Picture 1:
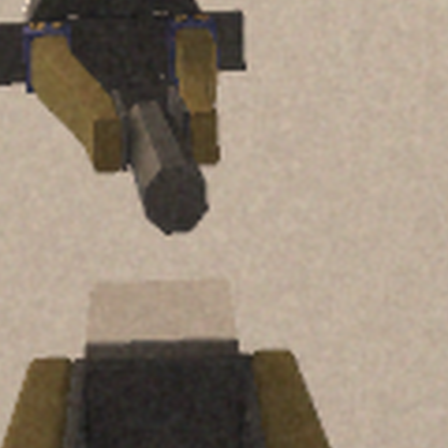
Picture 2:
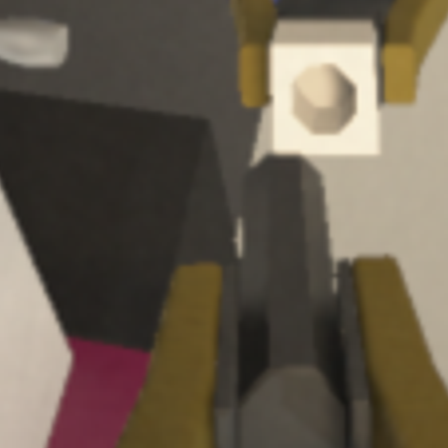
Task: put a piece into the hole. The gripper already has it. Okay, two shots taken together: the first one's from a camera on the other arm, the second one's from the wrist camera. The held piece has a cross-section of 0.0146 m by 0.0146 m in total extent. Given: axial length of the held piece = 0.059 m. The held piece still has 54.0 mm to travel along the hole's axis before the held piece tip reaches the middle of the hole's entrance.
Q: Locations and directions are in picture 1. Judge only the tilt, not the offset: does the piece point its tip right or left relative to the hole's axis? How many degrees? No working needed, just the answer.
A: 6° right
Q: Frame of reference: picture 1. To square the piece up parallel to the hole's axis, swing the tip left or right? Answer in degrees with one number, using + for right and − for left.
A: -6
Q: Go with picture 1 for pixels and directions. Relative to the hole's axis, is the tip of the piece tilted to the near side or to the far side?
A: near side
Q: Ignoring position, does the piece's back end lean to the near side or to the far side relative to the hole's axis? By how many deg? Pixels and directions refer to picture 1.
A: 4° to the far side
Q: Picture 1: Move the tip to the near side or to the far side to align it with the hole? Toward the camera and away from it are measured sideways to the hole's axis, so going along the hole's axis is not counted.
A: far side
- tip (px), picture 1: (176, 200)
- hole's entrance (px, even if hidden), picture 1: (161, 351)
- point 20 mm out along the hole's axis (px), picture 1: (160, 291)
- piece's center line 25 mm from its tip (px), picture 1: (162, 165)
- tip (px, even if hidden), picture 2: (283, 191)
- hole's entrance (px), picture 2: (323, 99)
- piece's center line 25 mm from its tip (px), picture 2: (286, 273)
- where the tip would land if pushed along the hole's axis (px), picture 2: (304, 86)
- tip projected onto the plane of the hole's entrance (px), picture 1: (185, 333)
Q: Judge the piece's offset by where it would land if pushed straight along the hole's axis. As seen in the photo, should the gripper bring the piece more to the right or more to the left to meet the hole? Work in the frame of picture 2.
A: It should bring it more to the right.
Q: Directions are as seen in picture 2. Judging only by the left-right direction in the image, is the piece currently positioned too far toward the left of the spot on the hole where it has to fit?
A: Yes
